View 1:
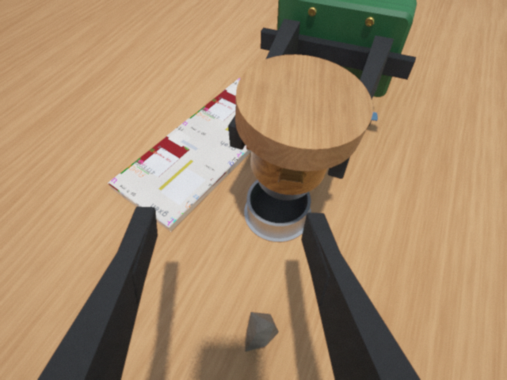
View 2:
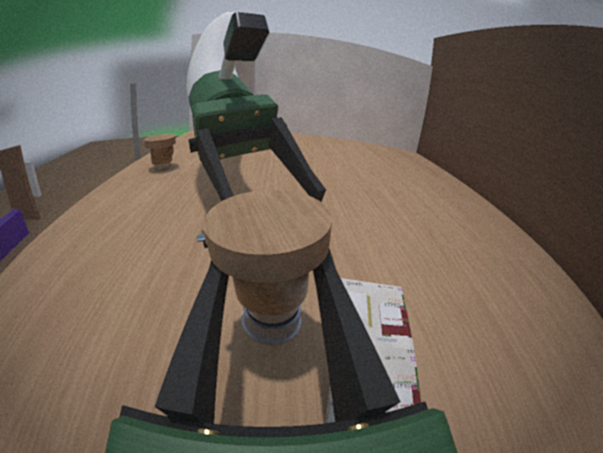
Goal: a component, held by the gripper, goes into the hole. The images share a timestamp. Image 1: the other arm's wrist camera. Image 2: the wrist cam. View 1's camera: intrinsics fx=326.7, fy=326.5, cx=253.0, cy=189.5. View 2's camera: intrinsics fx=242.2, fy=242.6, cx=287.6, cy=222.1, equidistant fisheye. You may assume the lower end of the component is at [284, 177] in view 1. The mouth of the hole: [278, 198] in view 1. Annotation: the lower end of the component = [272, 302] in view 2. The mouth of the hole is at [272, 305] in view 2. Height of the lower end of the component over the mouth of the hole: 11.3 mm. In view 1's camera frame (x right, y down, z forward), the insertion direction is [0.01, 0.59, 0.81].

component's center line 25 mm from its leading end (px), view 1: [291, 149]
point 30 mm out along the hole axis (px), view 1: [281, 165]
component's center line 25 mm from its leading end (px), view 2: [270, 272]
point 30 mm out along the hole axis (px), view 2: [274, 272]
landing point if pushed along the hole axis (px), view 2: [271, 314]
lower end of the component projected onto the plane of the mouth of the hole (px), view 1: [283, 189]

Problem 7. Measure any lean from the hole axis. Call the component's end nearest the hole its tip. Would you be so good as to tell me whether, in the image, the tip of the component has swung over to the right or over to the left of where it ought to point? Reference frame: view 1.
It has swung 5° over to the left.

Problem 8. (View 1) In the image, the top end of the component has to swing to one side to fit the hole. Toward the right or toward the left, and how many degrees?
Toward the left, 5°

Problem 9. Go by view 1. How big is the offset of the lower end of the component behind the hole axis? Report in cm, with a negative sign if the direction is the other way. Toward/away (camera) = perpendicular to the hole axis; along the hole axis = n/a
0.7

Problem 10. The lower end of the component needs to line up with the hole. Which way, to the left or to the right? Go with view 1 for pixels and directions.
left

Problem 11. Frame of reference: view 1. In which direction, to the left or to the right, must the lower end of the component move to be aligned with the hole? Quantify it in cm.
0.2 cm left

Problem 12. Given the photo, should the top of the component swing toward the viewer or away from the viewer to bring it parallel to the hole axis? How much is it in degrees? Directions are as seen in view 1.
2° away

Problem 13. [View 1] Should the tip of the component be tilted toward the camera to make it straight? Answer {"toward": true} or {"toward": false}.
{"toward": true}

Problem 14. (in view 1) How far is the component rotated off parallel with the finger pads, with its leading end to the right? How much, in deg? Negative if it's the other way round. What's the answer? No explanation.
-5
